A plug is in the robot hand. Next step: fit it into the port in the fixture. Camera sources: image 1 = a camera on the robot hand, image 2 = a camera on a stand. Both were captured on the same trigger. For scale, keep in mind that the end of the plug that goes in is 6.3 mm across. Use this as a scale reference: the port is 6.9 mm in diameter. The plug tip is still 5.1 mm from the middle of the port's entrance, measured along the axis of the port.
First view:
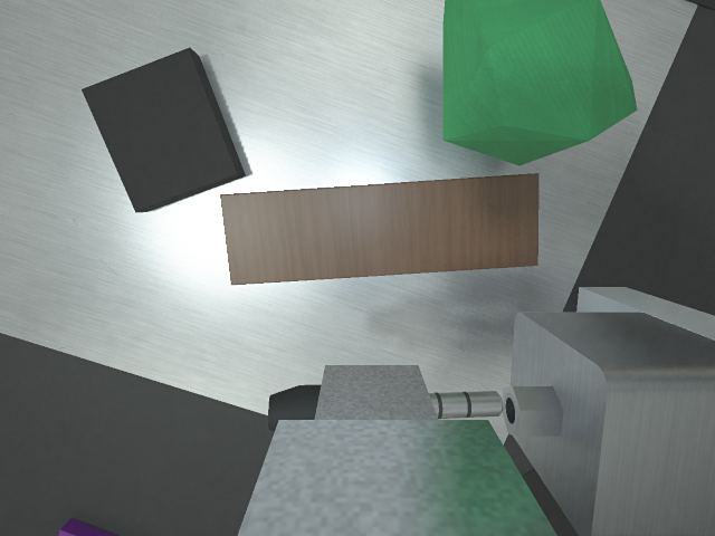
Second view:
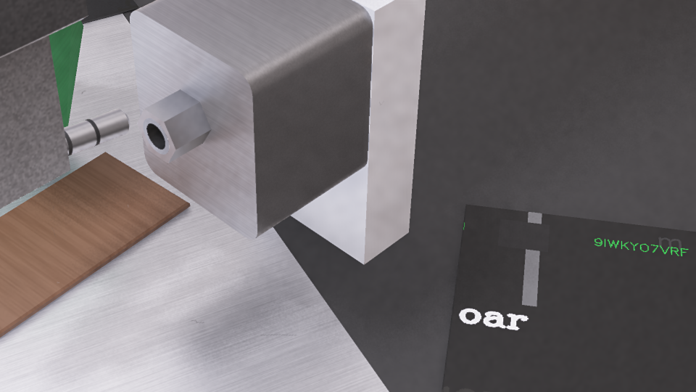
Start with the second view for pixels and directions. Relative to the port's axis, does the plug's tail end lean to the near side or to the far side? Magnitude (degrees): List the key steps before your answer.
Tip at (124, 120)
10 mm back along its center line: (88, 133)
If it were straight, that would be at (89, 138)
The difference has a component of 1.2 px to the near side
At about 1.88 px/mm, that's 1.2 / 1.88 = 0.6 mm
Its tail end leans asin(0.6 / 10) = 3° that way, so its tip points to the far side
Answer: near side, 3°

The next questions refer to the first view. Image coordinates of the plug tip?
(499, 403)

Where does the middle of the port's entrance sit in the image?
(510, 410)

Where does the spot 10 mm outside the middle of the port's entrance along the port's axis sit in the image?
(474, 410)

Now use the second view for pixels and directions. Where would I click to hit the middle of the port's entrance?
(156, 136)

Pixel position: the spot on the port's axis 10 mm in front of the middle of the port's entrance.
(122, 155)

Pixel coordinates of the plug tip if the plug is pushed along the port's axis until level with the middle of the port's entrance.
(141, 111)

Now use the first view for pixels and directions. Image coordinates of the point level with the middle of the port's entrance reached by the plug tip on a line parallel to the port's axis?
(518, 403)

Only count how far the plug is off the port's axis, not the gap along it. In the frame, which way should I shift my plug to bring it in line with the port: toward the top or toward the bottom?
bottom

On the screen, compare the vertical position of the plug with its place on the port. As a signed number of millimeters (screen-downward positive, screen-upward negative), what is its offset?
-1.8 mm
